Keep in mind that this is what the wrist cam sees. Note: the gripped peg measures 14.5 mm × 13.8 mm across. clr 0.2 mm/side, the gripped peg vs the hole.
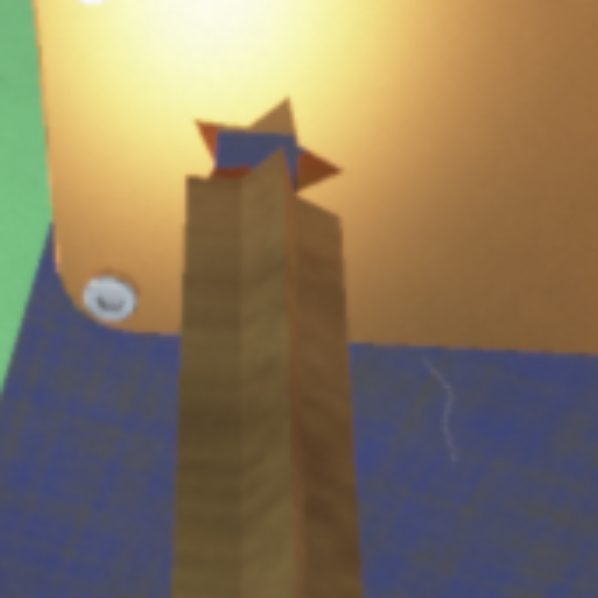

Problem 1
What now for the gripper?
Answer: Swing the gripped peg's tail end 3° left, pivoting on its tip. Move the gripped peg 2 mm farther from the camera. Then push it straight in.

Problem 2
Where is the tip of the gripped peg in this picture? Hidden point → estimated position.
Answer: (256, 211)

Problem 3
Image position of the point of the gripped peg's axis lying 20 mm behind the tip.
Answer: (257, 355)

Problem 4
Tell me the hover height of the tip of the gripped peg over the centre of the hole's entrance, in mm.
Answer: 10

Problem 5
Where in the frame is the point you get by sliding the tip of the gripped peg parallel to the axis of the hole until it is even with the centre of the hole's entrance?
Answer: (261, 149)

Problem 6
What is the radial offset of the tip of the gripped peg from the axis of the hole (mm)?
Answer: 2
